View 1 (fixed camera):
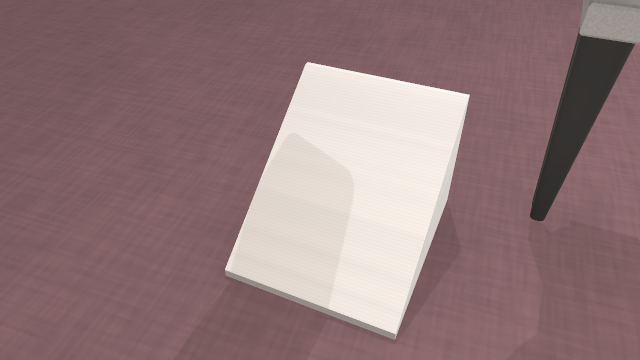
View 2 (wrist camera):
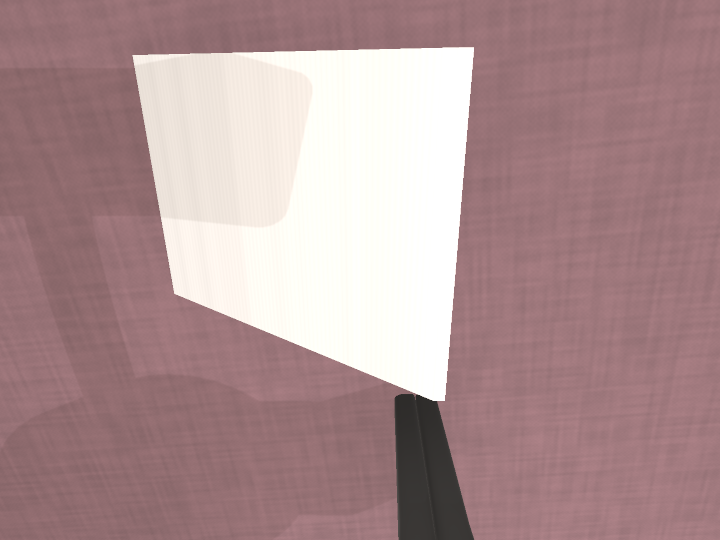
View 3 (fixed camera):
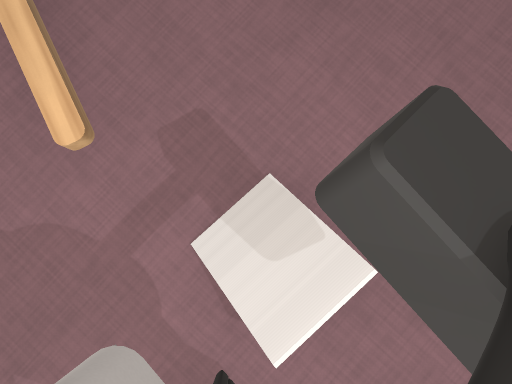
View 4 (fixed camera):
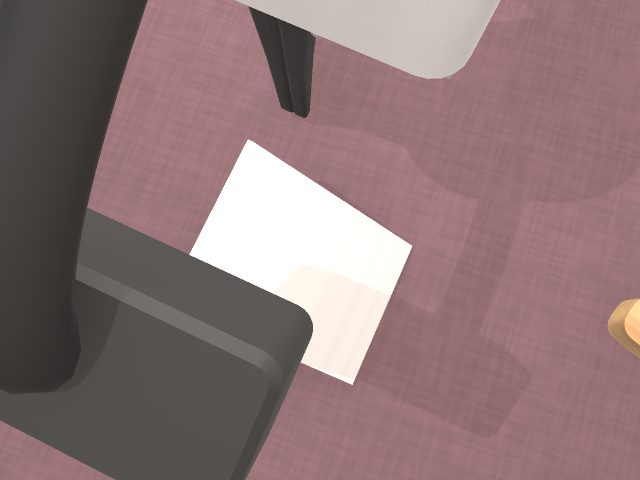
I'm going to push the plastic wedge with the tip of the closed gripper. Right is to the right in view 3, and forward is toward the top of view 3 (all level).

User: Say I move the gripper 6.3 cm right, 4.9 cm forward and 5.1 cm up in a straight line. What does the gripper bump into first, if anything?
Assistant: The plastic wedge
